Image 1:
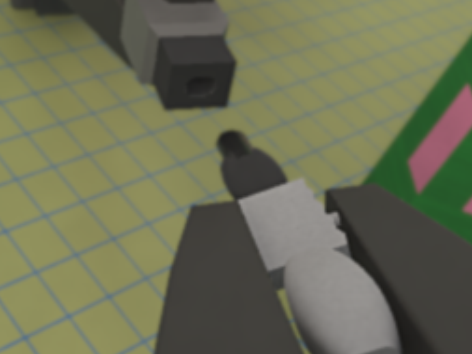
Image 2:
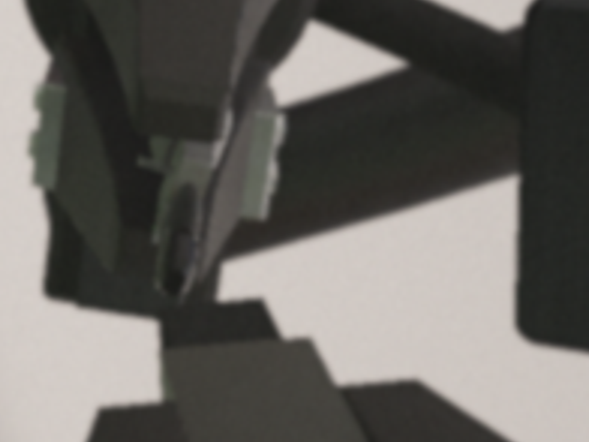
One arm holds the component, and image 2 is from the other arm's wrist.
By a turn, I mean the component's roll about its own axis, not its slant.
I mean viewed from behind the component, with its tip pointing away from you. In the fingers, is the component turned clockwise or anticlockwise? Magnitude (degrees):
Anticlockwise, 11°
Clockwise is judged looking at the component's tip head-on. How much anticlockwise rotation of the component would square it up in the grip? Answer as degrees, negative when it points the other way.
11
